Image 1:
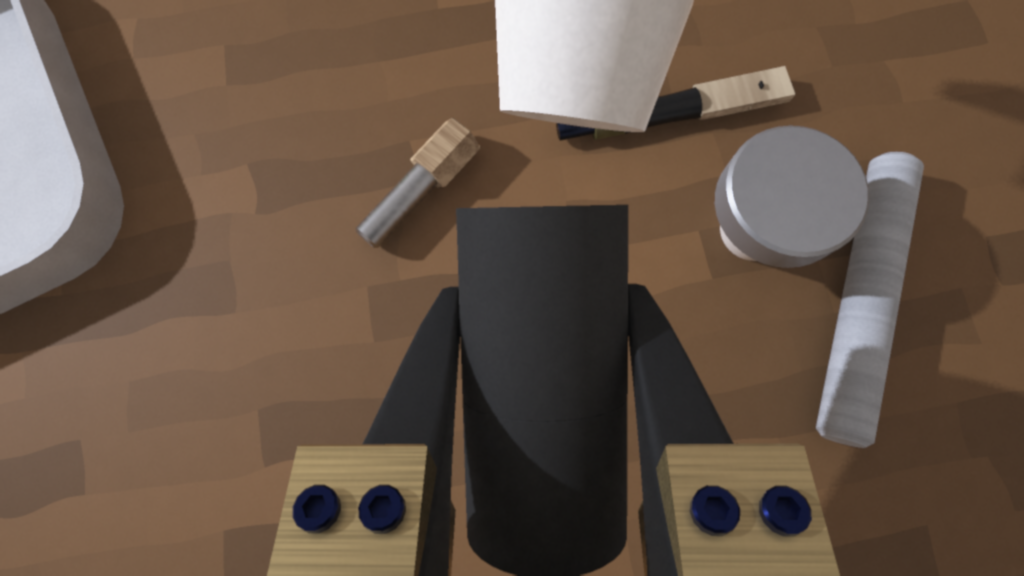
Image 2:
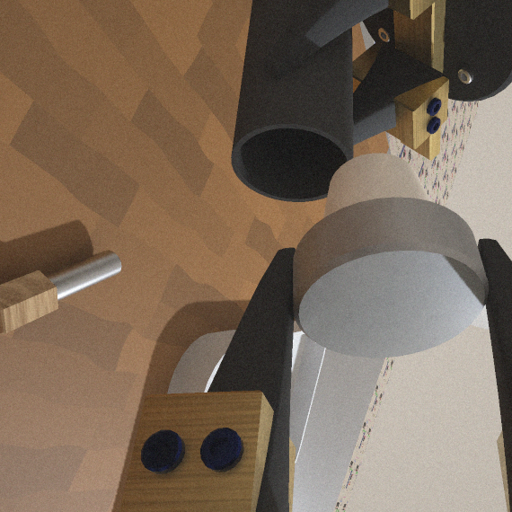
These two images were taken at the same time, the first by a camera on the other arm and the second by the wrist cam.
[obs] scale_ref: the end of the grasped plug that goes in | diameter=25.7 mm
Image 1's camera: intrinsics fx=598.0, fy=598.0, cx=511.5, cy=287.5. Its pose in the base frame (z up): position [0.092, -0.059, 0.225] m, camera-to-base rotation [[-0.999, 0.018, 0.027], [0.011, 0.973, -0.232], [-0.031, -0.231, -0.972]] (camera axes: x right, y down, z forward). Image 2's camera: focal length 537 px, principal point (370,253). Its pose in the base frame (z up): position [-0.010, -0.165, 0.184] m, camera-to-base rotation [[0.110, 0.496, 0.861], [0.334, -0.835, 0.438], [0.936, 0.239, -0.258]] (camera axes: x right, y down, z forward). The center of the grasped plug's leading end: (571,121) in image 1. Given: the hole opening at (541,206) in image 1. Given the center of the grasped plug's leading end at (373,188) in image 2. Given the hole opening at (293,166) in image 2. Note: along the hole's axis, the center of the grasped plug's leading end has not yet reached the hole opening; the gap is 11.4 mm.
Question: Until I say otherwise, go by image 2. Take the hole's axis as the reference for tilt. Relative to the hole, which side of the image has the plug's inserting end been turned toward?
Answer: Left
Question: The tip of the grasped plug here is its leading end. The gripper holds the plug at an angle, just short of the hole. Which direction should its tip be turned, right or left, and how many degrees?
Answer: Right, 4 degrees
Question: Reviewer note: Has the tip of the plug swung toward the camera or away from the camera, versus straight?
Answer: The tip has swung 10° away from the camera.
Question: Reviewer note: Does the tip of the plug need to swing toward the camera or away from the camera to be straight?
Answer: The tip needs to swing 10° toward the camera.
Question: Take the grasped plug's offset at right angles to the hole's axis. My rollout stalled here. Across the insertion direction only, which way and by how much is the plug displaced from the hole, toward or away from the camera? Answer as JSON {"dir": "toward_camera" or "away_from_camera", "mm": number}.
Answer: {"dir": "toward_camera", "mm": 7}
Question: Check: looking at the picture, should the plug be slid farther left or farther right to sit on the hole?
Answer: Farther left
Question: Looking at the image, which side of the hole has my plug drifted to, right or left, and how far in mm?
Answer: Right, 19 mm
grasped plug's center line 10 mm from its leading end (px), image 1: (584,44)
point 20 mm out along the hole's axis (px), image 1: (539,86)
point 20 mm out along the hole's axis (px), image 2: (288,236)
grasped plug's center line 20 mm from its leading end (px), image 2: (384,256)
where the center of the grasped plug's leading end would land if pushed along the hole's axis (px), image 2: (372,148)
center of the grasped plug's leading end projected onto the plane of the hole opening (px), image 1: (572,205)
